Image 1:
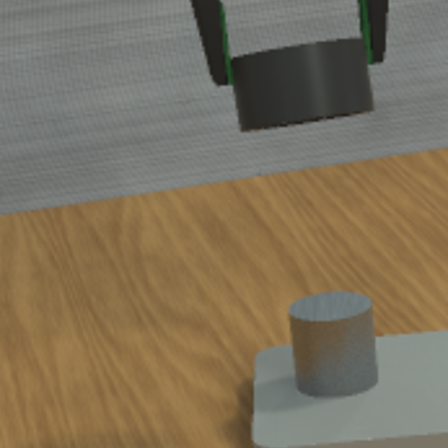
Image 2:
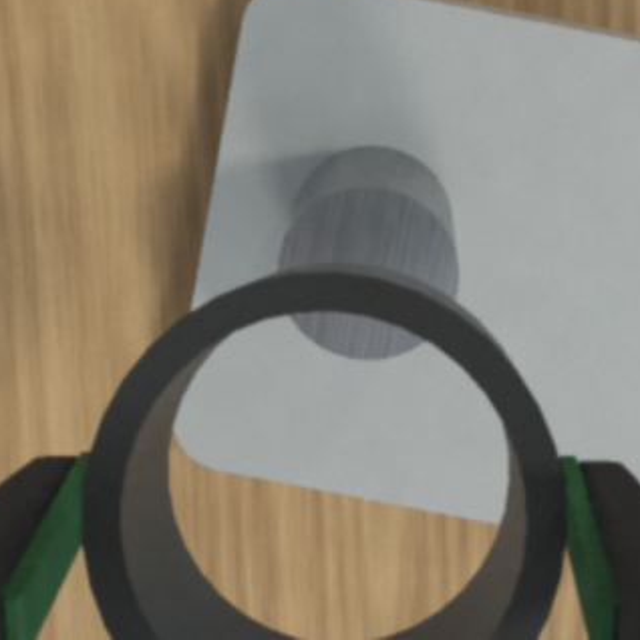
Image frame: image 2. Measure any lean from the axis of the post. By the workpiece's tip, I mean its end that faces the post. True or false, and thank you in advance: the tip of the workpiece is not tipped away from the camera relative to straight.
False
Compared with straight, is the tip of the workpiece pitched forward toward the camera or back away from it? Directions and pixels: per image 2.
The tip is pitched back away from the camera.
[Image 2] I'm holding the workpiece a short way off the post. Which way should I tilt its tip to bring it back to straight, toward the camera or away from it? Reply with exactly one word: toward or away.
toward
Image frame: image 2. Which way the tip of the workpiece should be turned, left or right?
It should be turned to the left.
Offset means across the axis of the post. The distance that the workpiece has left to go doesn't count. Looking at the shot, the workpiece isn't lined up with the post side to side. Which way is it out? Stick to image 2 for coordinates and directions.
Left
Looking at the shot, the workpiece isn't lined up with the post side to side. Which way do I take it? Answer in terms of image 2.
Right
